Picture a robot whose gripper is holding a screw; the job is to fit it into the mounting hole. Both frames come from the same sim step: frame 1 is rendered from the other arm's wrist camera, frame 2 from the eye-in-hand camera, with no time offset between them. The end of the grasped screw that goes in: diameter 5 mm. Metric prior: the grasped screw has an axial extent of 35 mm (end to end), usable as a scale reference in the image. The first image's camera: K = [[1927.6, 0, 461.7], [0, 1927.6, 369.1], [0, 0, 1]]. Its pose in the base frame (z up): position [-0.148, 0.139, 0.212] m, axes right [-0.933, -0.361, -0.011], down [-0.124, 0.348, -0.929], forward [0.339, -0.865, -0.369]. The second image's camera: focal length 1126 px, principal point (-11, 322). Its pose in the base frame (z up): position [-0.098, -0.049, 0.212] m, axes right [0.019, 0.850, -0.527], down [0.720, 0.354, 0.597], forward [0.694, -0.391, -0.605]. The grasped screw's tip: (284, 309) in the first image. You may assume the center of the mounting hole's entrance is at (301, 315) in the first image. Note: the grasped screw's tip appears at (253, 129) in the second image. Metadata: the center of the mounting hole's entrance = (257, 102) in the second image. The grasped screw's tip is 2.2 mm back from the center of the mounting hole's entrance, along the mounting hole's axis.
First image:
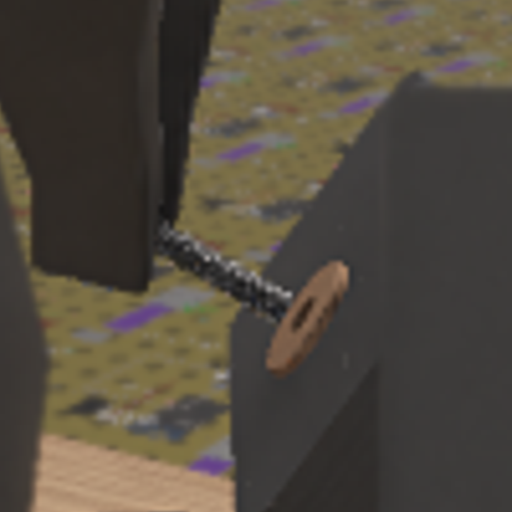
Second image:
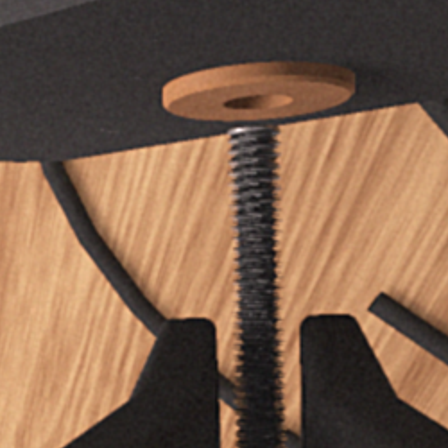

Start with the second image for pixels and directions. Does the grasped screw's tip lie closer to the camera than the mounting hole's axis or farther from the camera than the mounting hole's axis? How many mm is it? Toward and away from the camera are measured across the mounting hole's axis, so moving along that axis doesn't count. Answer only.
1 mm farther
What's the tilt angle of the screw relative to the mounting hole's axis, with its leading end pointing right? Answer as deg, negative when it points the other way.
0
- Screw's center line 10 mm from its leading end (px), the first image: (218, 272)
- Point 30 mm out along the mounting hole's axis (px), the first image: (105, 192)
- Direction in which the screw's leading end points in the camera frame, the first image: [0.83, 0.48, 0.27]
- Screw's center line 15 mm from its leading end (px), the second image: (257, 291)
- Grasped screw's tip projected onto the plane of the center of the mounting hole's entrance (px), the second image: (253, 105)
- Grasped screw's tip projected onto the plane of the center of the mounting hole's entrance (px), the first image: (297, 318)
